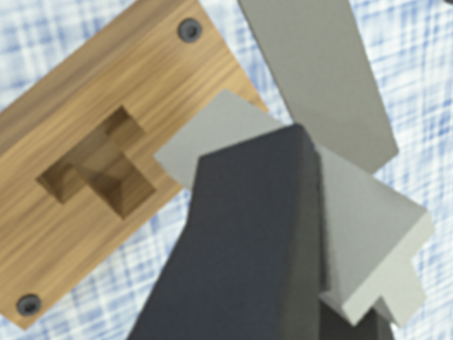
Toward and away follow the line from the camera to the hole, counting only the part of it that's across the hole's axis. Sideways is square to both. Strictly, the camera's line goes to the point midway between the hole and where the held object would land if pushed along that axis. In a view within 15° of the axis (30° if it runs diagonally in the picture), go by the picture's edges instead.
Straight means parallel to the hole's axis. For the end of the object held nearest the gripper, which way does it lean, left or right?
right

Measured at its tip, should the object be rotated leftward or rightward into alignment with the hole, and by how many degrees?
Rightward, 4.7°

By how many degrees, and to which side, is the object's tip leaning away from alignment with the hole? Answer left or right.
4.7 degrees, left

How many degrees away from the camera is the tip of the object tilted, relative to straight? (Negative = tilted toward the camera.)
-5.0°

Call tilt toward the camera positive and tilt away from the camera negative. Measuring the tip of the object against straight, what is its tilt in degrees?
+5.0°

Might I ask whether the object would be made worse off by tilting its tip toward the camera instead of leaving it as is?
Yes

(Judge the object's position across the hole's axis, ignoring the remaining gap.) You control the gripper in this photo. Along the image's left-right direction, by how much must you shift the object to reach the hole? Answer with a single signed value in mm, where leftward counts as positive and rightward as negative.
+19.3 mm

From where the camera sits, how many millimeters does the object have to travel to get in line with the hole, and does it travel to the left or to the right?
19.3 mm, to the left

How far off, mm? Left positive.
-19.3 mm
